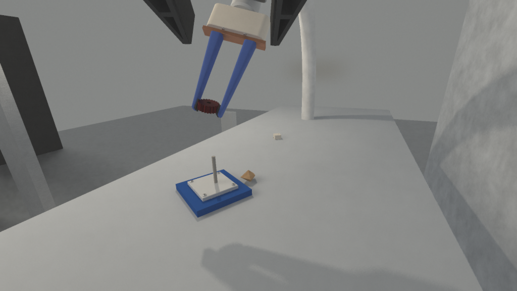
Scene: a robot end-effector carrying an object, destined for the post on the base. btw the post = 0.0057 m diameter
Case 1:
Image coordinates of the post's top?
(213, 156)

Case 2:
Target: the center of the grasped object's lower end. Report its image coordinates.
(208, 109)

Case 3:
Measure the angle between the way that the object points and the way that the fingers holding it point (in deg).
40.3

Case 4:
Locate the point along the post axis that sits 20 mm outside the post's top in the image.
(212, 144)

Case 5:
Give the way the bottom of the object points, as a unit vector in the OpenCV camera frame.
[-0.21, 0.85, 0.48]

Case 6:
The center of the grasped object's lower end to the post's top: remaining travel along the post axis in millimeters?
73.6 mm

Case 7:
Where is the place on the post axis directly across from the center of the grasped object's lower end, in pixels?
(208, 109)

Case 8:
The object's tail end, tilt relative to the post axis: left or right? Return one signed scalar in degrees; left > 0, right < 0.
-10.7

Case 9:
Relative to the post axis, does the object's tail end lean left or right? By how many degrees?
10.7 degrees right

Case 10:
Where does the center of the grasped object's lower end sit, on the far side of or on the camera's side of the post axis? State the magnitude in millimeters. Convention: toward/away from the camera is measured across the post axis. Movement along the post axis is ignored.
Can't tell exactly from this view: somewhere between 10.0 mm to the camera's side and 8.0 mm to the far side. A closer look or another angle would help.

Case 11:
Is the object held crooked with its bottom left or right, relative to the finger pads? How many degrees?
Can't tell exactly from this view: probably between 8.0 degrees left and 25.0 degrees right. A closer look or another angle would help.

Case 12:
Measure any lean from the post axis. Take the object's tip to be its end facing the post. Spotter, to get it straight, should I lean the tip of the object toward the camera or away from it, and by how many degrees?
Toward the camera, 12.8°

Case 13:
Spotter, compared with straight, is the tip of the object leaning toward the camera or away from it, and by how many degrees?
Away from the camera, 12.8°
